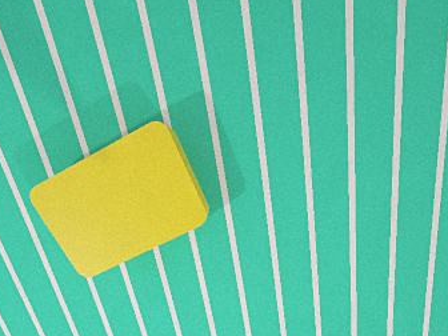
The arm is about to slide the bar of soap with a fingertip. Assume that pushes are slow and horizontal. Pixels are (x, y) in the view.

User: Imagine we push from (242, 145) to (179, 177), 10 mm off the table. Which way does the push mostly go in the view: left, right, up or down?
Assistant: left

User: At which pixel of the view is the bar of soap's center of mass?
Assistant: (125, 204)

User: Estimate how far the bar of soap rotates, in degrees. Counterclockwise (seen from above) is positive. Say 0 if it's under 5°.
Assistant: 0
